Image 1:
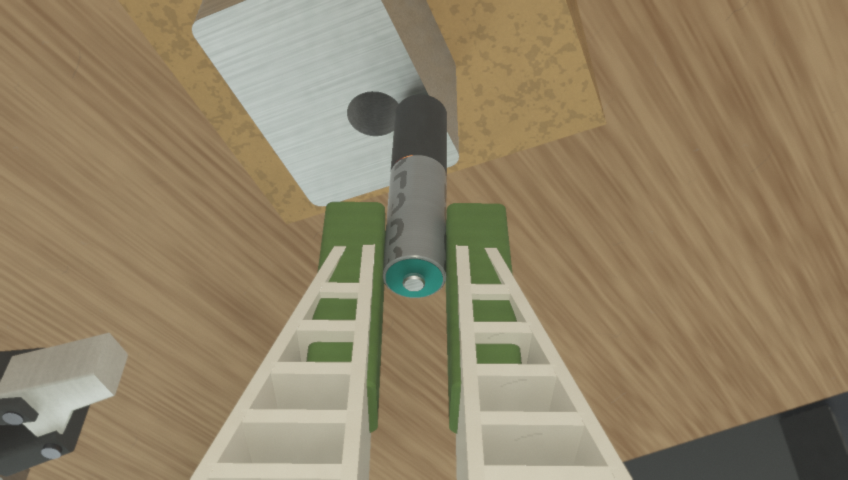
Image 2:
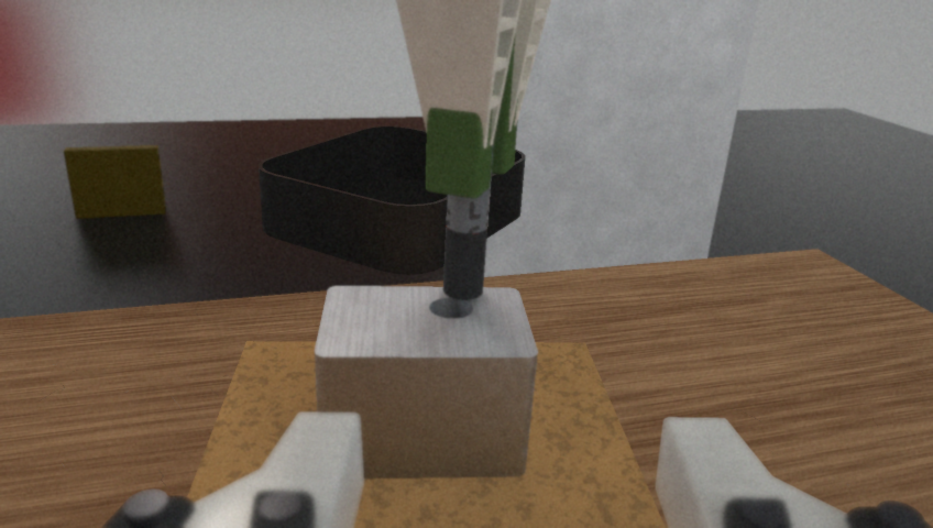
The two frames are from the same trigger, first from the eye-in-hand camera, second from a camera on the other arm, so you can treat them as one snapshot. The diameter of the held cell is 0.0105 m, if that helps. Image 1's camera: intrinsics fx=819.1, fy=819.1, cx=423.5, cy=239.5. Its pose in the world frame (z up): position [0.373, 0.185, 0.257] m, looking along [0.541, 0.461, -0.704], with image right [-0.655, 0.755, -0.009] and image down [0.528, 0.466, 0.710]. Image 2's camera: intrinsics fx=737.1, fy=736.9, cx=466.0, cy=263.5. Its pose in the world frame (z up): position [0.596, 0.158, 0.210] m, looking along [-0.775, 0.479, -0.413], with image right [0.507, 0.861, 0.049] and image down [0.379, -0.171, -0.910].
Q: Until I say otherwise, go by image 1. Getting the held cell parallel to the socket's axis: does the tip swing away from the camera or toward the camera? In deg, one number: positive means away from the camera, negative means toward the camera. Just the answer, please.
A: 1

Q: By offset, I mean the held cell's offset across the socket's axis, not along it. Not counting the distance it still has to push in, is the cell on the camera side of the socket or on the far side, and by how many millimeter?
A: On the camera side, 0.8 mm.

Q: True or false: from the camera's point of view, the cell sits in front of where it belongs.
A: True

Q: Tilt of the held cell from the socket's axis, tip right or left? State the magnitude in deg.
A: Right, 1 degree

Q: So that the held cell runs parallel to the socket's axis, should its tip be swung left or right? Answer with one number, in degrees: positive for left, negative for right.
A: 1
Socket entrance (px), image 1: (374, 114)
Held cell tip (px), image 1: (421, 114)
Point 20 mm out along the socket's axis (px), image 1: (368, 179)
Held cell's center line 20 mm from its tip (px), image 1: (418, 181)
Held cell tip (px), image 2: (462, 291)
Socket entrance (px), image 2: (451, 307)
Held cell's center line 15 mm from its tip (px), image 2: (466, 239)
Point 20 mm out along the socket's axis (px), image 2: (454, 234)
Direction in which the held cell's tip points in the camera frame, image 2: [-0.05, 0.90, 0.43]
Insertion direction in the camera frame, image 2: [-0.05, 0.91, 0.41]
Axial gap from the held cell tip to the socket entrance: 0.2 mm
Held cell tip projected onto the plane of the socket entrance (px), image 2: (462, 292)
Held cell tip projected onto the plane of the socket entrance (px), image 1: (421, 113)

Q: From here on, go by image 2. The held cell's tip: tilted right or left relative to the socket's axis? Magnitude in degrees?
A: 0 degrees

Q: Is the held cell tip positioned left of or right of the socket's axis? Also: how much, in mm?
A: Right, 2.7 mm

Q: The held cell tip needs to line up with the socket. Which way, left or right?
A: Left
